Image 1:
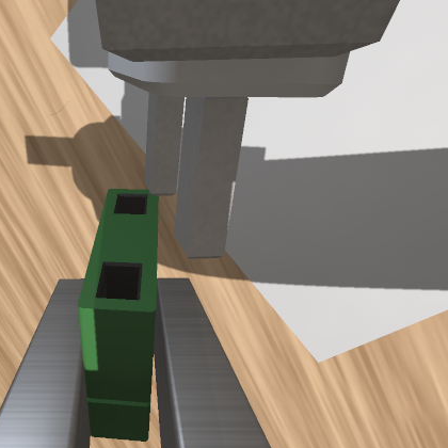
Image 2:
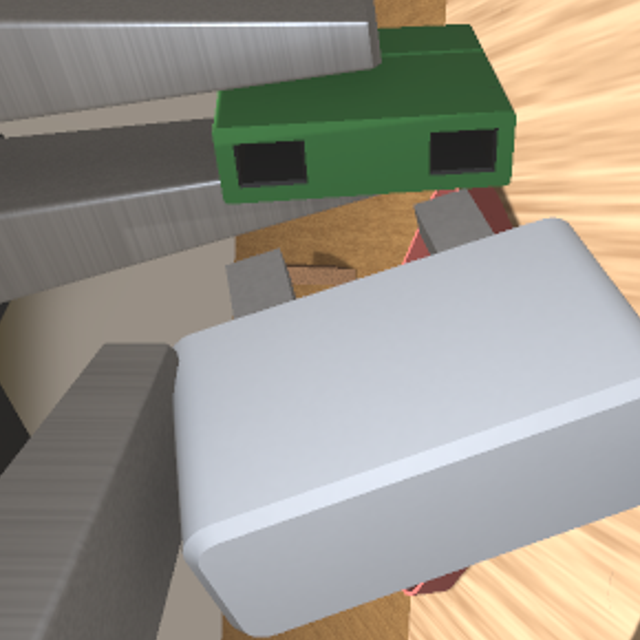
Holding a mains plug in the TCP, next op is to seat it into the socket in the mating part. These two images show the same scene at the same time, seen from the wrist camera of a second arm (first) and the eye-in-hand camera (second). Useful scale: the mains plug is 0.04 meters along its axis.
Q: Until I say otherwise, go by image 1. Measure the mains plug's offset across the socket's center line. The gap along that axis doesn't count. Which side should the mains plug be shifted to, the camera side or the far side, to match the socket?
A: The far side, 2.9 mm.
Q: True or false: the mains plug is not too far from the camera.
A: True
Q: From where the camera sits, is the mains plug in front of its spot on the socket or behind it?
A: in front
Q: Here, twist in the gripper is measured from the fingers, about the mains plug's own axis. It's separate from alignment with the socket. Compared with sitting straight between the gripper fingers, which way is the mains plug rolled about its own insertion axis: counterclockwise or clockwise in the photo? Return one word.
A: counterclockwise
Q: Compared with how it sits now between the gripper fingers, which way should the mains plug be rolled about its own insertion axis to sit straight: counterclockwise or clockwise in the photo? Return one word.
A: clockwise
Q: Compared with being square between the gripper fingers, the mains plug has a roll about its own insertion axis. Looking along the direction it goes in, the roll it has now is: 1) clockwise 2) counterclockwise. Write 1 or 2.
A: 2
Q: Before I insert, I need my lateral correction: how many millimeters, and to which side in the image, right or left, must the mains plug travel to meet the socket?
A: 6.9 mm, left
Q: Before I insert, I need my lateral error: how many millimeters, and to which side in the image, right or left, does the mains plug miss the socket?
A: 6.9 mm, right
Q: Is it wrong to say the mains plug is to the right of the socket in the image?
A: No
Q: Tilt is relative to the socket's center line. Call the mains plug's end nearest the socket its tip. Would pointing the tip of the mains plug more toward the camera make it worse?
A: Yes
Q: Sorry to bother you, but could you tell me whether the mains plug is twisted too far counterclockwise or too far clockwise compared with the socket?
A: Counterclockwise
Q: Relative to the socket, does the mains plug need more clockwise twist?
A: Yes.
